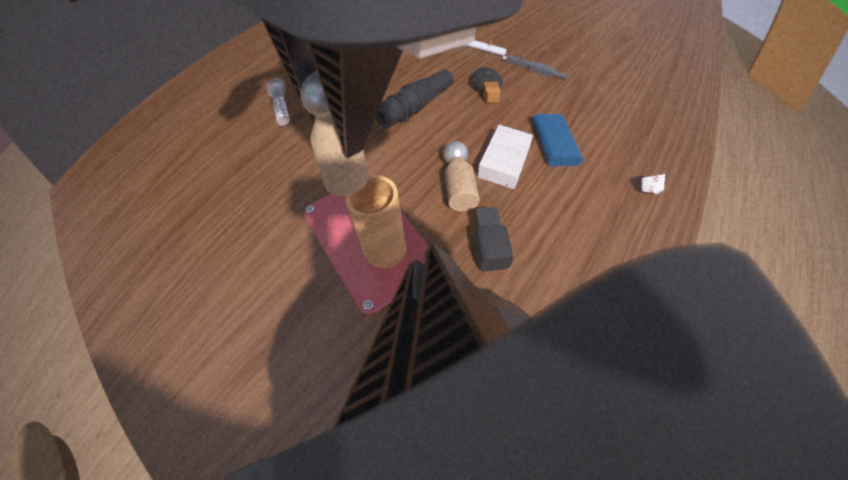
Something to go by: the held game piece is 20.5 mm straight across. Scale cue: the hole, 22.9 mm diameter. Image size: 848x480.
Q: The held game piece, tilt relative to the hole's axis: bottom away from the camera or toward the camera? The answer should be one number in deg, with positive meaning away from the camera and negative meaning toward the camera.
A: -6
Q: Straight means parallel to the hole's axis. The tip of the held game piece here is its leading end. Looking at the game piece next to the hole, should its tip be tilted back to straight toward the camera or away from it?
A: Its tip should be tilted back away from the camera.
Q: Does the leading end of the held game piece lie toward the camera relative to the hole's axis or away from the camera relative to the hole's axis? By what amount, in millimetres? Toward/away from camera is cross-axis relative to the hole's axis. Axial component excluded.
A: 4.5 mm toward
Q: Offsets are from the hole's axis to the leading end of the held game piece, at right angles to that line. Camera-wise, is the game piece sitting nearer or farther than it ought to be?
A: nearer
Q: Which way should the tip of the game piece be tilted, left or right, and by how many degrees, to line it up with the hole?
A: Right, 2 degrees
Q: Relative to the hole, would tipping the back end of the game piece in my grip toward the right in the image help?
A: No
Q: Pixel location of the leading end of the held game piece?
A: x=346, y=180
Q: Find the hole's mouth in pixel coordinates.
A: x=371, y=195
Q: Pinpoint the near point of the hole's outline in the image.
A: x=376, y=212
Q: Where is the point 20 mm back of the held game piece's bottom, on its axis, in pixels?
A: x=337, y=146
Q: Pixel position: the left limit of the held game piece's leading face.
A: x=326, y=186
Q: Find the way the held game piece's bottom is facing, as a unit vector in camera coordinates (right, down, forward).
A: [0.04, 0.61, 0.79]
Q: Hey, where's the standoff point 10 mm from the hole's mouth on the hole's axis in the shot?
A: x=368, y=182
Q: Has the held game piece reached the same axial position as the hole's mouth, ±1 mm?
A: no
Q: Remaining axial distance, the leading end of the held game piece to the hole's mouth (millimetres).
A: 20.3 mm
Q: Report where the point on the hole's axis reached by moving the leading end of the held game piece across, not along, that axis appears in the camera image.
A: x=364, y=168
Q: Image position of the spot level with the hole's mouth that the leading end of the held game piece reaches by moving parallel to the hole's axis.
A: x=354, y=207
